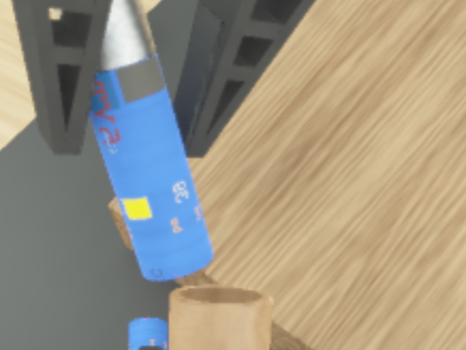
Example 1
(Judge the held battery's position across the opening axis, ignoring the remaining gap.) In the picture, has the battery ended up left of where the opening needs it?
Yes
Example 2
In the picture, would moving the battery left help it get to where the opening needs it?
No
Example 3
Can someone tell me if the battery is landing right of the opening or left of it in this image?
It's landing left of it.
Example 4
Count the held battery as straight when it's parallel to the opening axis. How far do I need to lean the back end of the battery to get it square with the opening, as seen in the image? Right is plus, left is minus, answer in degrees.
17°
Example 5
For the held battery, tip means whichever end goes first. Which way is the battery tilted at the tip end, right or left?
Right
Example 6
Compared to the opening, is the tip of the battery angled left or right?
Right.
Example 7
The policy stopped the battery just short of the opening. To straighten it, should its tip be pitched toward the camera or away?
Its tip should be pitched toward the camera.
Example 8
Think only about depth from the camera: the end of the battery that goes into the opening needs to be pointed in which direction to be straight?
Toward the camera
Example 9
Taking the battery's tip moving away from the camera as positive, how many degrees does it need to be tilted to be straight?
-12°
